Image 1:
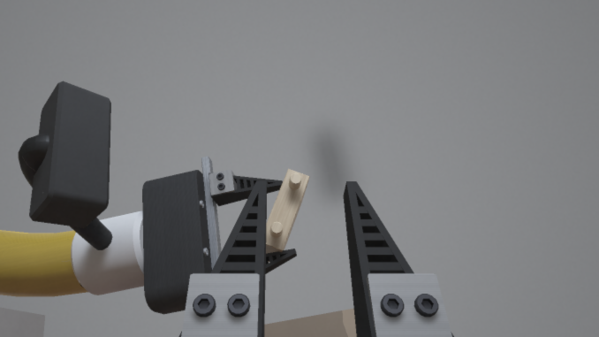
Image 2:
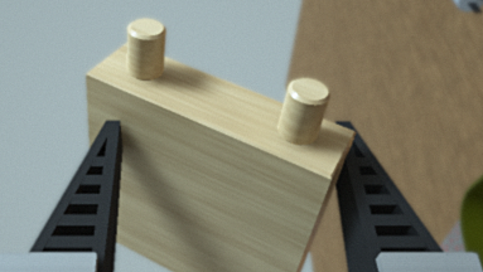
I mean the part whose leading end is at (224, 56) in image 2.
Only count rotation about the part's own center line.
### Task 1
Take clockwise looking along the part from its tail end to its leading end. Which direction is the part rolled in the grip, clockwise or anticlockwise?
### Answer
anticlockwise
